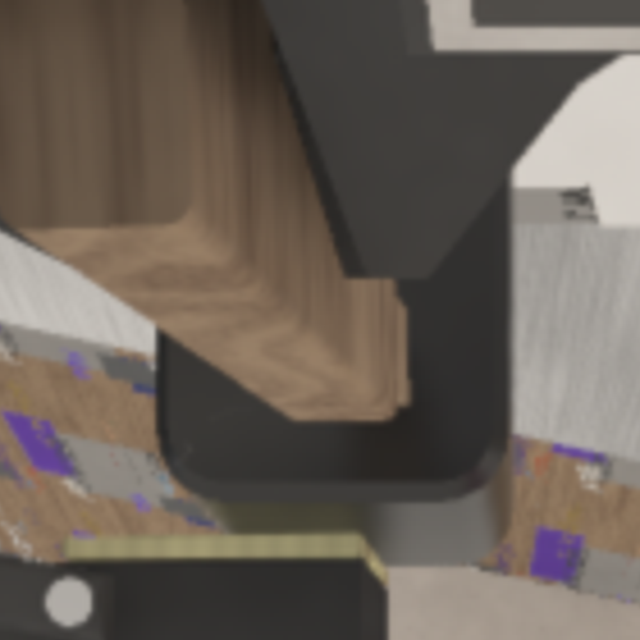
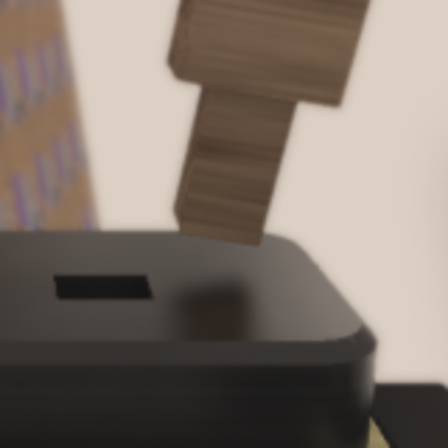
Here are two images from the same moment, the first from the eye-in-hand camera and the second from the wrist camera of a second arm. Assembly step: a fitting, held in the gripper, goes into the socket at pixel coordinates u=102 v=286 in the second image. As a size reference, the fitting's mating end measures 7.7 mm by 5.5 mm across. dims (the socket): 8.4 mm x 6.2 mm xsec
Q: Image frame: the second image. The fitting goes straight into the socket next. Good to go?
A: Not yet. Tilt the fitting's tail end 10.1° to the left and 3.5° further from the camera, pivoting on its tip. Shift the fitting 10 mm to the left and 8 mm nearer to the camera. Then push it straight in.

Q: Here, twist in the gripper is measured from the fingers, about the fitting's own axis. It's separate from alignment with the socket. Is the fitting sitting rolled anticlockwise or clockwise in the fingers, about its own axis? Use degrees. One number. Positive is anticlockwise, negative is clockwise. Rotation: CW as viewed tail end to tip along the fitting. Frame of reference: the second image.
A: 0.4
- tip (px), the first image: (376, 359)
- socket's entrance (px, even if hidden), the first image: (302, 248)
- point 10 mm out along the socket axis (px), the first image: (280, 189)
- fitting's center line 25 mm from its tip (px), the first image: (302, 277)
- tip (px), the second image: (214, 230)
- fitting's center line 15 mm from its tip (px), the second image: (252, 76)
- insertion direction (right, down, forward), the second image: [0.00, 0.97, 0.26]
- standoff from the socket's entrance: 3 mm
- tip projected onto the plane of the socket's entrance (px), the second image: (212, 260)
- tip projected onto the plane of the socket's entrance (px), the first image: (381, 373)

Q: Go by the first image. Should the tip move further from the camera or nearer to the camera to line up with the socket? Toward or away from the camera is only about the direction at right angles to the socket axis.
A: further

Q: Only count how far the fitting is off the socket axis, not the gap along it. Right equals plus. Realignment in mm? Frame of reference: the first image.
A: -3 mm
